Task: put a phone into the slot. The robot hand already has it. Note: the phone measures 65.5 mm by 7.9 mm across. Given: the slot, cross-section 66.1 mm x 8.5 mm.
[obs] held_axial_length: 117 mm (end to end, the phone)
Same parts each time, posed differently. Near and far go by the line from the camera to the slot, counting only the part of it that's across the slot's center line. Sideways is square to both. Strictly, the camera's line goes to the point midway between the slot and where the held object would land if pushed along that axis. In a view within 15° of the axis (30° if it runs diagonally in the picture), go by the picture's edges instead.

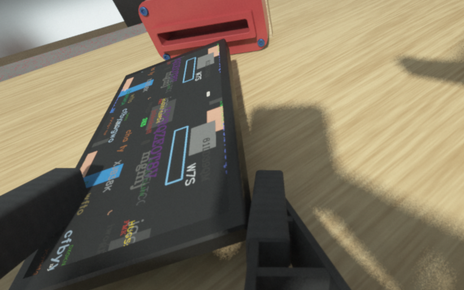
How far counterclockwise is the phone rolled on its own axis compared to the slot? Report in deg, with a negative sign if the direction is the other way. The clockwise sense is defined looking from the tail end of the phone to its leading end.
7

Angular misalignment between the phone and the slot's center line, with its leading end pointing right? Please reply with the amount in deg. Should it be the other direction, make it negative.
-13

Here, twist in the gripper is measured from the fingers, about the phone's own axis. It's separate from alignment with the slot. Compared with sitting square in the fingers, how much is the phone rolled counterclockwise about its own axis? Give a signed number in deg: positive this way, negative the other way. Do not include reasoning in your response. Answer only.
16

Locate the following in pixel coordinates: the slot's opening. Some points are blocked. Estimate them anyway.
x=202, y=33

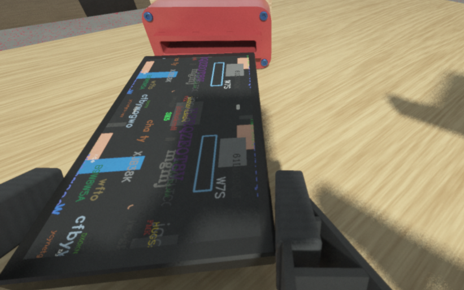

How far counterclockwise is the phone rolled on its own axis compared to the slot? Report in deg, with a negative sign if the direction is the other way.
0

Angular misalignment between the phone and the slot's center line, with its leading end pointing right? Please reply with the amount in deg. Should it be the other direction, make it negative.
-3

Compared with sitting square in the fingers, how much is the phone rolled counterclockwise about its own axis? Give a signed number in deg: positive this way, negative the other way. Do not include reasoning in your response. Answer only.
0

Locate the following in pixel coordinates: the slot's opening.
x=209, y=47

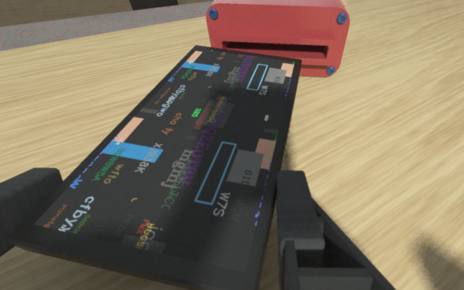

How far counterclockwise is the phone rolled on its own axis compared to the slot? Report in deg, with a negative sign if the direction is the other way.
-3

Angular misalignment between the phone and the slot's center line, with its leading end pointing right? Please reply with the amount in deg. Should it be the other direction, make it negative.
5

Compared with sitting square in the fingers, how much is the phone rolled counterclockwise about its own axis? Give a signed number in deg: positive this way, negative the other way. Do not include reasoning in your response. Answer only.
-3

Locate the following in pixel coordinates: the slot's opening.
x=274, y=50

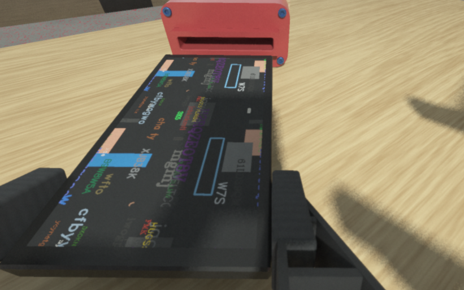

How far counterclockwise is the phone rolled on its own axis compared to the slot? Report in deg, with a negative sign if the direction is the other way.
0

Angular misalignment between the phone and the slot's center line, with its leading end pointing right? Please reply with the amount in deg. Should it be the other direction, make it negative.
0

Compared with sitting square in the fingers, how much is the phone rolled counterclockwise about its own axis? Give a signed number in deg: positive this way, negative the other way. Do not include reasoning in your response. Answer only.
0

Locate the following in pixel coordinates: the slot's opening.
x=225, y=44

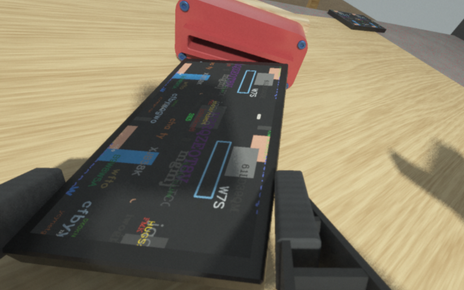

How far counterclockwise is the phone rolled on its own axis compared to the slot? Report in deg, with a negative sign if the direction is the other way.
17

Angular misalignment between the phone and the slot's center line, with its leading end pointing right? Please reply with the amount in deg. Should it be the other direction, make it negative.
6

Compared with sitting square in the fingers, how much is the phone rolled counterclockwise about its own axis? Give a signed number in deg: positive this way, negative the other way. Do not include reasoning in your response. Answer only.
0

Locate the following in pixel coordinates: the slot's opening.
x=238, y=57

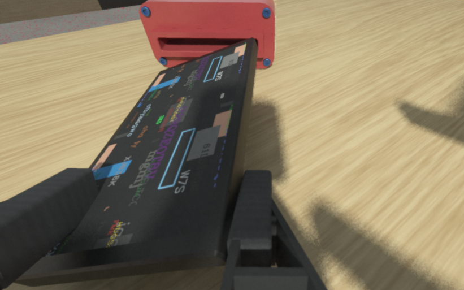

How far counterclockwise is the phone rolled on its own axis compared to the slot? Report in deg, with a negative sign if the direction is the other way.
20

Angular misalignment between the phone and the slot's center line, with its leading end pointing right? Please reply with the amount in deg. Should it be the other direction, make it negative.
0

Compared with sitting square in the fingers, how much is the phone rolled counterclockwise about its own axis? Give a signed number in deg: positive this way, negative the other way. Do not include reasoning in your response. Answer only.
20

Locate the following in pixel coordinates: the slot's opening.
x=208, y=45

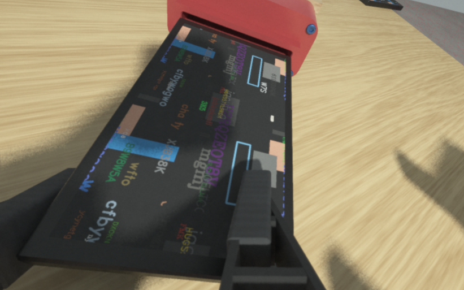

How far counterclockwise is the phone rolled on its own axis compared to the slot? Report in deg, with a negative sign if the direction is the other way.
0

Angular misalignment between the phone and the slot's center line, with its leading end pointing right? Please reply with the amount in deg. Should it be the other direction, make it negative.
0

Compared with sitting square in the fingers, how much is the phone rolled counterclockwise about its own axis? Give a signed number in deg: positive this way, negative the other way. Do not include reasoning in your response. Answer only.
-19

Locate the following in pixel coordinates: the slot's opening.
x=238, y=39

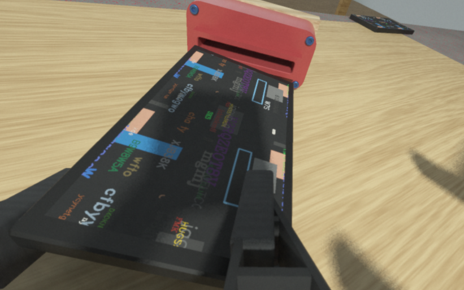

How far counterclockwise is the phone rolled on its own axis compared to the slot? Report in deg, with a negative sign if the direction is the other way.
-8

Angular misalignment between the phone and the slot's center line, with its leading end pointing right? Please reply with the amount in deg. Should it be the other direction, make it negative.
-1

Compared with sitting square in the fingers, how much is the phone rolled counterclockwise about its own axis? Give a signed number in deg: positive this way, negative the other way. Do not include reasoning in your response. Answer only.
-20

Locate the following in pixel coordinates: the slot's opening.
x=246, y=56
